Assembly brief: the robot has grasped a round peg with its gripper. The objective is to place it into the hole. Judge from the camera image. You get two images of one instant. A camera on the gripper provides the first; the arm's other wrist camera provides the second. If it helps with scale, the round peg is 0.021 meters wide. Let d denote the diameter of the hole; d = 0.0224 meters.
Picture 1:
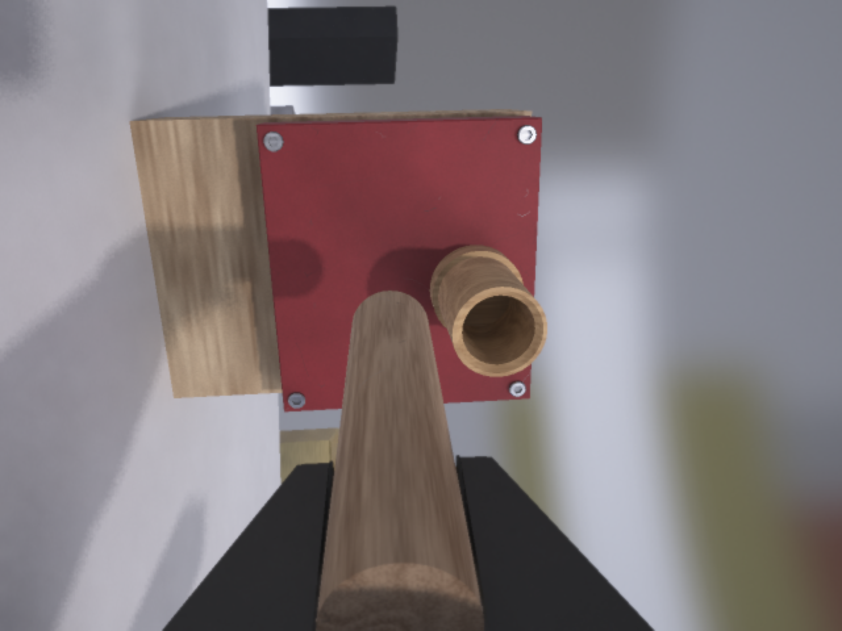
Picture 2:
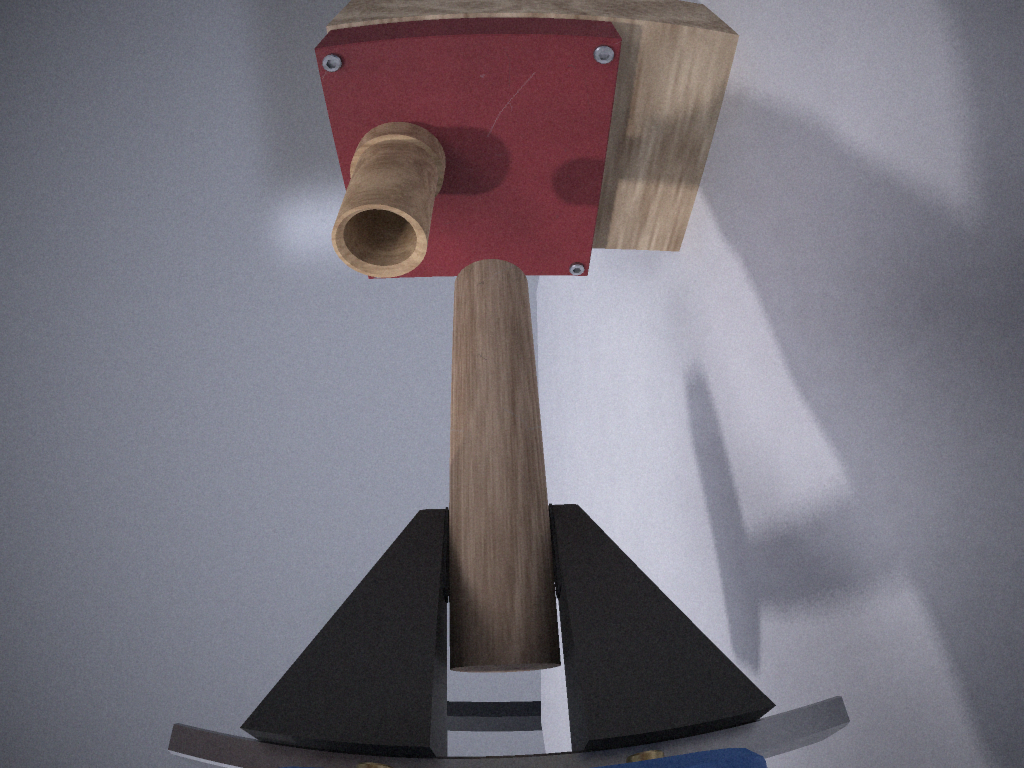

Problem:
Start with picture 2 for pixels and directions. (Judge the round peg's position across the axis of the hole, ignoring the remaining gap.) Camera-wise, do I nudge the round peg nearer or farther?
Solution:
nearer
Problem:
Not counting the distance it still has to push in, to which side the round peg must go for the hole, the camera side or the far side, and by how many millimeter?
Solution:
To the camera side, 1.4 mm.
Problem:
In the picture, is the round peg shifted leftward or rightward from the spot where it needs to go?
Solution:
It's shifted rightward.
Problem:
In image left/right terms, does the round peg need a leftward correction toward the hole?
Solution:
Yes
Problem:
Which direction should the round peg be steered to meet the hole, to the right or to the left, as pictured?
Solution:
It should be steered to the left.
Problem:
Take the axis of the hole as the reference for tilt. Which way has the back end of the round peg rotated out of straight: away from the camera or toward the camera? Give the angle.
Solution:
Toward the camera, 2°
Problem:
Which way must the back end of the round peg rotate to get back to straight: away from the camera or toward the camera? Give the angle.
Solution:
Away from the camera, 2°
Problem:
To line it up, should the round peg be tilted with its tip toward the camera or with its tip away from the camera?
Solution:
Tilt it 2° with its tip toward the camera.
